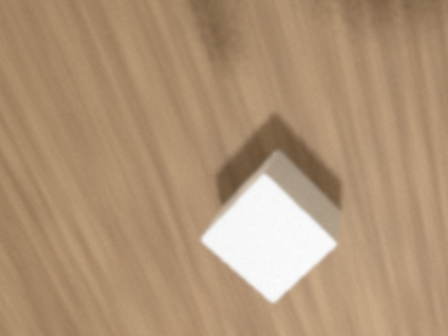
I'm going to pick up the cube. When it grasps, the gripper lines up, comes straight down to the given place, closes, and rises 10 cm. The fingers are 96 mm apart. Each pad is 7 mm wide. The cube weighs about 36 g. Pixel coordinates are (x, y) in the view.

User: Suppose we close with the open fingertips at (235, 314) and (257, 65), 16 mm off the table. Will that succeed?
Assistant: No.
